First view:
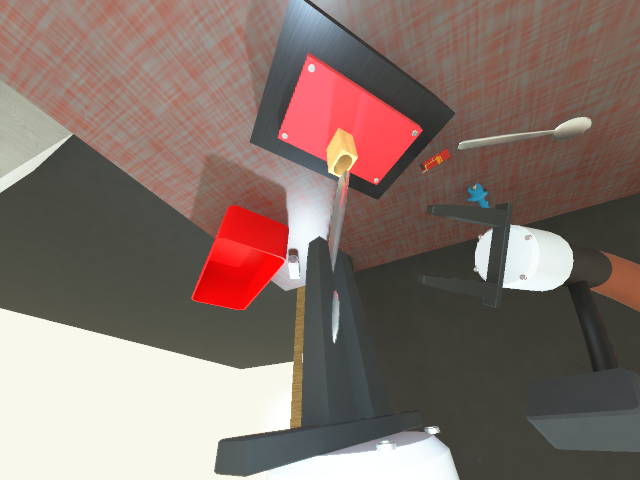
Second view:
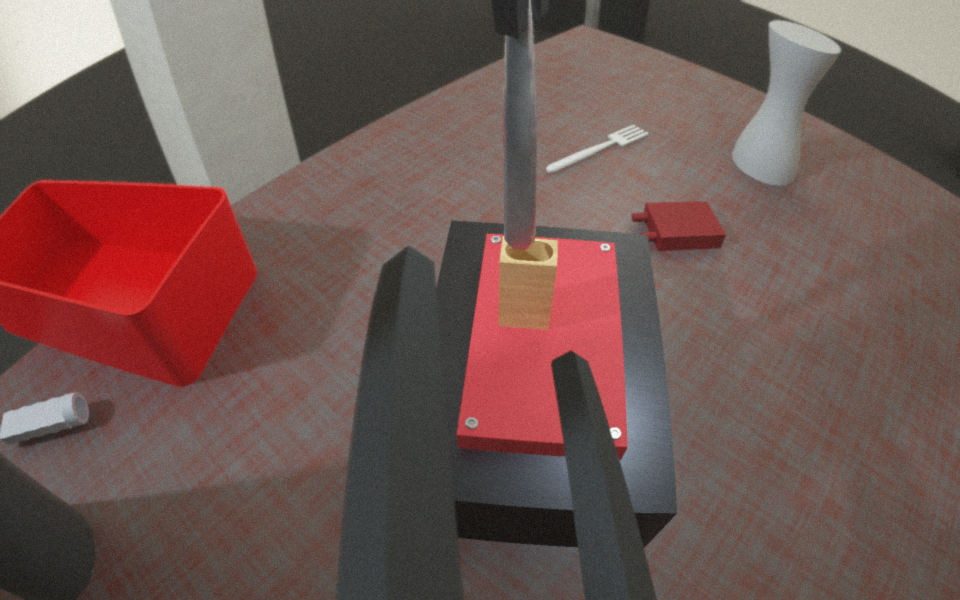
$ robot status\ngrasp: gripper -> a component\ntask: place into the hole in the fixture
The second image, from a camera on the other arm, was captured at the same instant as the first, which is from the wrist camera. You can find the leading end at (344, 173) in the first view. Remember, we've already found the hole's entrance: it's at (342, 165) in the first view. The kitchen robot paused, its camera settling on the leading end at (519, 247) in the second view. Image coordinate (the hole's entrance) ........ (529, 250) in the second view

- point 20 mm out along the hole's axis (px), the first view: (344, 178)
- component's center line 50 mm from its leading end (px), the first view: (338, 210)
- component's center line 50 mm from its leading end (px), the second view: (519, 130)
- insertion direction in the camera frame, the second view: [0.01, 0.66, 0.75]
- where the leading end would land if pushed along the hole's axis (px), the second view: (519, 256)
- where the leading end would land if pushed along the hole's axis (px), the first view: (344, 170)
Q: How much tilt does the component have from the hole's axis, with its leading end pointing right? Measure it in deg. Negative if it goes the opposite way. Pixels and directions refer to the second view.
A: +2
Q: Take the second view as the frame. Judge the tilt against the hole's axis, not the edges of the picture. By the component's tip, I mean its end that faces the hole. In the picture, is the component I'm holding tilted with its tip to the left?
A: No
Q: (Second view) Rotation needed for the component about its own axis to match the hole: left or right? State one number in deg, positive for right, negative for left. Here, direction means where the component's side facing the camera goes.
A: +4
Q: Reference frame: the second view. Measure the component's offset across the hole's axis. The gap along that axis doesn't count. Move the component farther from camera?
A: Yes
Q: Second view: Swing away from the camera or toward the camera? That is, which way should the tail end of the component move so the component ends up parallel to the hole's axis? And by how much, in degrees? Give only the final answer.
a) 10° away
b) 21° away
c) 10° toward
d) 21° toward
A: c
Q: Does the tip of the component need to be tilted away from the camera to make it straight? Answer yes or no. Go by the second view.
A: yes
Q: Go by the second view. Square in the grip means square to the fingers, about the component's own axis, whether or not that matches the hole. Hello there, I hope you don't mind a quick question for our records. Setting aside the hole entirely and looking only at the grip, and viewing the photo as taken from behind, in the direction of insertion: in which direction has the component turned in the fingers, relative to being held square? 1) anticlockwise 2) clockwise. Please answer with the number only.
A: 1
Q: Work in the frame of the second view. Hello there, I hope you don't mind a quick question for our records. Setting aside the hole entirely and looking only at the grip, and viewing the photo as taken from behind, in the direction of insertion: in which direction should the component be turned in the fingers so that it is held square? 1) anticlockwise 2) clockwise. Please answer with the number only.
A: 2
